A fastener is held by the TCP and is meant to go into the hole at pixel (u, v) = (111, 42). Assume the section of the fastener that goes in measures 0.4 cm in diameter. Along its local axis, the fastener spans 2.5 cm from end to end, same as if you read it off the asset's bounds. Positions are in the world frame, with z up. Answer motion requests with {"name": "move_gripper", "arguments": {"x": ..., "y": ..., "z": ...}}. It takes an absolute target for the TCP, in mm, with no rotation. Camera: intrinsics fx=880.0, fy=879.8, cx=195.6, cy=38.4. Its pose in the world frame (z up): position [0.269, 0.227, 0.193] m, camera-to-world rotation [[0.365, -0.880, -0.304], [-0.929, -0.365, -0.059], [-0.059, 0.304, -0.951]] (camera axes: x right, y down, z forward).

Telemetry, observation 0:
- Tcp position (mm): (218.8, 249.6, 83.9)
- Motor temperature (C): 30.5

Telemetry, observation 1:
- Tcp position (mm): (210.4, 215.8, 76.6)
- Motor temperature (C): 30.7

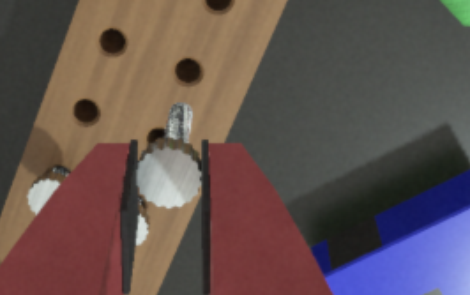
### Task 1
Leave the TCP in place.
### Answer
{"name": "move_gripper", "arguments": {"x": 210.4, "y": 215.8, "z": 76.6}}

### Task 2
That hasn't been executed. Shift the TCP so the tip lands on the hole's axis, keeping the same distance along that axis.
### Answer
{"name": "move_gripper", "arguments": {"x": 204.4, "y": 232.1, "z": 76.6}}

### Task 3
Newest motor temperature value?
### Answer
30.7 C

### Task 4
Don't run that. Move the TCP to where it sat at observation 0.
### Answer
{"name": "move_gripper", "arguments": {"x": 218.8, "y": 249.6, "z": 83.9}}
